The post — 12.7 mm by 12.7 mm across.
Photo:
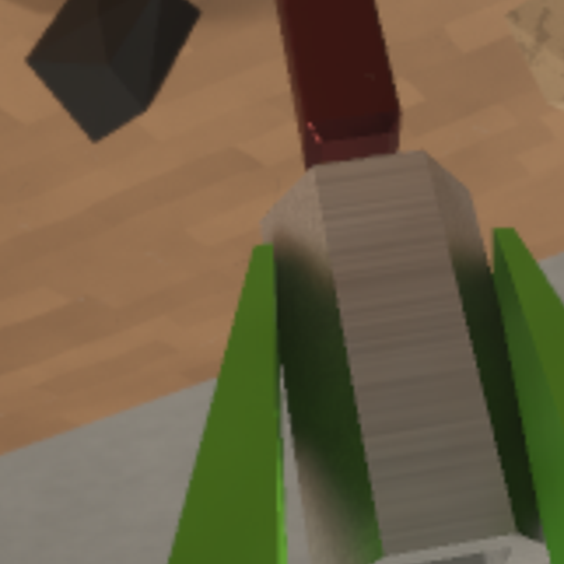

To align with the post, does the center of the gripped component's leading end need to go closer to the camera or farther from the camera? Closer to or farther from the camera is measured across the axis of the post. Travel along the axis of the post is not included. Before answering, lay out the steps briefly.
Leading end at (365, 203), post at (355, 154)
Gap along the axis ≈ 11.9 mm
Pushed straight on, it lands at (347, 119)
Its miss has a component of 35.8 px closer to the camera
Scale that way ≈ 3.99 px/mm
Offset = 35.8 / 3.99 = 9.0 mm
Answer: farther

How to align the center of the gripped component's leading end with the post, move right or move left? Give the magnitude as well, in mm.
0.0 mm

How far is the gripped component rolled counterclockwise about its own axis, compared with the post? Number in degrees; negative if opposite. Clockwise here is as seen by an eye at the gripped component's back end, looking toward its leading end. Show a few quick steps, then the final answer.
Across its leading end, its midline runs from (265, 217) to (462, 189)
Matched to the post, that would run from (265, 217) to (462, 189)
So it's rolled about 0°
Answer: 0

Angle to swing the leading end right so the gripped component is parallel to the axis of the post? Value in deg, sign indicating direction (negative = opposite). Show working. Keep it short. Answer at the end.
Leading end at (365, 203)
30 mm back along its center line: (416, 451)
If it were straight, that would be at (416, 451)
The difference has a component of 0.2 px left
At about 9.4 px/mm, that's 0.2 / 9.4 = 0.0 mm
Its back end leans asin(0.0 / 30) = 0° that way
Answer: 0
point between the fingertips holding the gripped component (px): (384, 269)
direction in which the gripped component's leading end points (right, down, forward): [-0.17, -0.77, 0.61]
